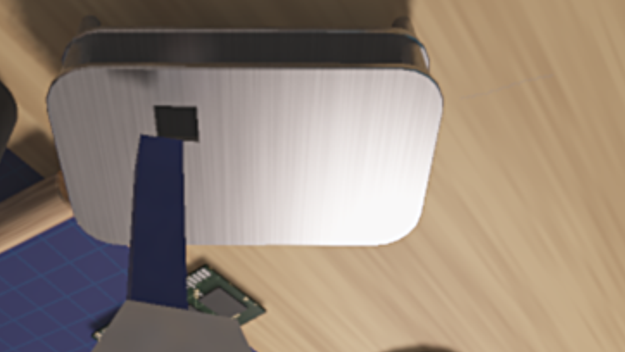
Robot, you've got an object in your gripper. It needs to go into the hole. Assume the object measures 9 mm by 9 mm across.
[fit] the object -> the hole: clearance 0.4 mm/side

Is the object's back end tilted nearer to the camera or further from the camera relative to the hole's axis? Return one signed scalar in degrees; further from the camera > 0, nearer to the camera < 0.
-3

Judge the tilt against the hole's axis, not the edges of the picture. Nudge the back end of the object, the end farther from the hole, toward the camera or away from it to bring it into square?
Away from it

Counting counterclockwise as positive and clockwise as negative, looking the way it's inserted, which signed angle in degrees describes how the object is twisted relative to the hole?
-15°

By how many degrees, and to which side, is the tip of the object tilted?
5° to the left

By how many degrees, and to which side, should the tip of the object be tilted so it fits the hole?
5° to the right

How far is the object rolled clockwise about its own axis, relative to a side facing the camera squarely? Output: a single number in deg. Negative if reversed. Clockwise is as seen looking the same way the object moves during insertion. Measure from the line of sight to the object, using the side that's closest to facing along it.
8
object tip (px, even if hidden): (158, 153)
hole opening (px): (176, 124)
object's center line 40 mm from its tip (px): (155, 290)
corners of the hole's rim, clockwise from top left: (152, 105), (197, 105), (199, 141), (157, 141)
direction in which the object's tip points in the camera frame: [-0.11, -0.67, 0.73]
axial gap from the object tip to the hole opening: 10.9 mm
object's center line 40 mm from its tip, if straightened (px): (133, 295)
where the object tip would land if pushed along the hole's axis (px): (163, 123)
